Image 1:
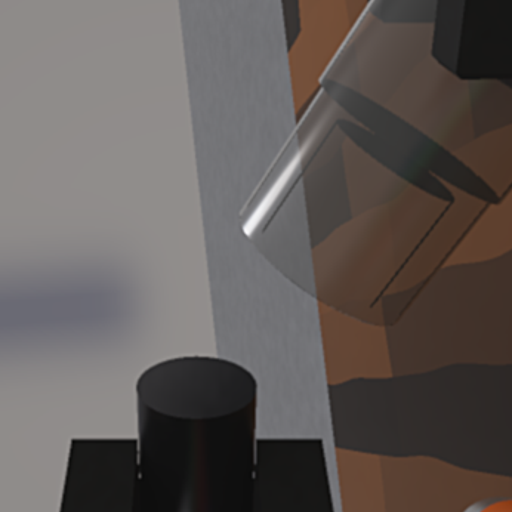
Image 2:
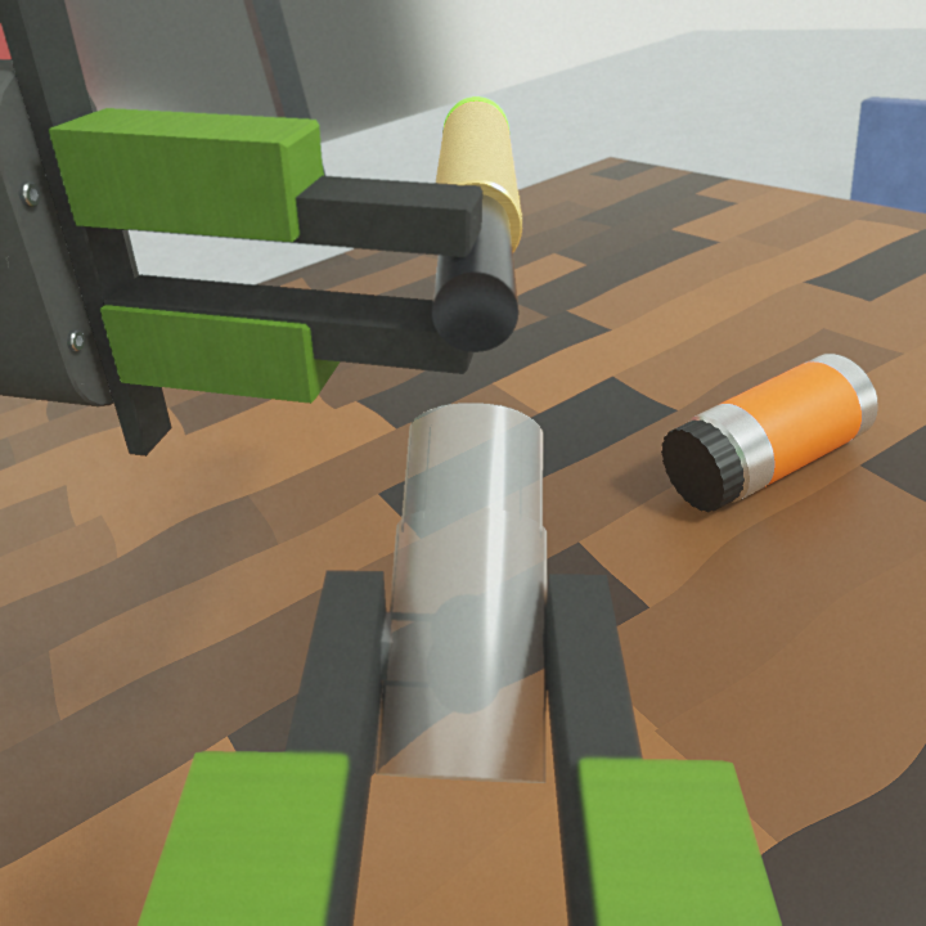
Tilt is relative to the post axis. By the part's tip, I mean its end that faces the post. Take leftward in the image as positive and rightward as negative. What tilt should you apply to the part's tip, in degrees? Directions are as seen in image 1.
-31°
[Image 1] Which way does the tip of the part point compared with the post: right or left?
Left
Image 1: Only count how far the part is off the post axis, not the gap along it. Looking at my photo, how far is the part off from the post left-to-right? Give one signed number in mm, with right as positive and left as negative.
+16.8 mm
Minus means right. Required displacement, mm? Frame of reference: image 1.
16.8 mm
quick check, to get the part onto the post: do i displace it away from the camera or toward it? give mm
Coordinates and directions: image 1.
toward the camera, 1.8 mm
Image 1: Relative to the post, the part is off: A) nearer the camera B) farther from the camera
B
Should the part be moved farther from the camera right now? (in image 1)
No
